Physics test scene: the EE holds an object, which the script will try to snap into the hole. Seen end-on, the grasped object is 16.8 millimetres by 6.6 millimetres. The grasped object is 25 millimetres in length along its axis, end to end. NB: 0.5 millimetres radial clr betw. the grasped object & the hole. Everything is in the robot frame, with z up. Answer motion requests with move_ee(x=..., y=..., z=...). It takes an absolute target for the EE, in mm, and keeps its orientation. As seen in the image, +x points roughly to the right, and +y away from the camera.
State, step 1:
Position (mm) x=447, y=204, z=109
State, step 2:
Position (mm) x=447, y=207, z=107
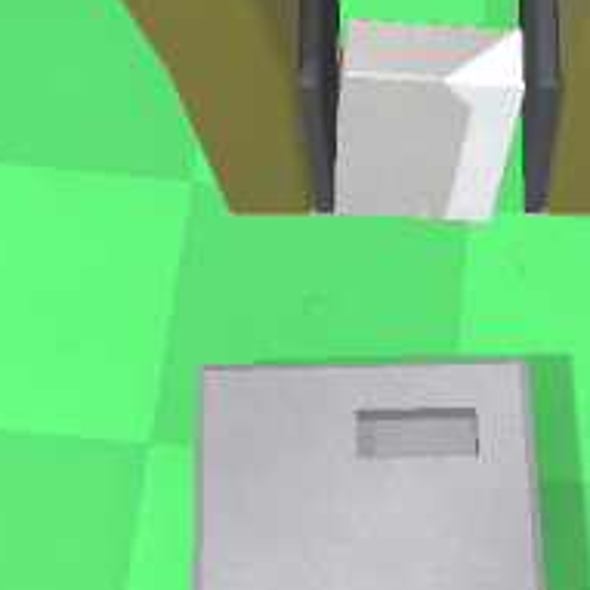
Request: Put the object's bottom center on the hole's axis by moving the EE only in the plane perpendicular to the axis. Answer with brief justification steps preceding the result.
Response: Now at x=447, y=207, z=107
Move by x=4, y=1, z=0
x: 447 + 4 = 451
y: 207 + 1 = 208
z: 107 + 0 = 107
So: move_ee(x=451, y=208, z=107)

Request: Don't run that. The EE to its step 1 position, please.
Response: move_ee(x=447, y=204, z=109)
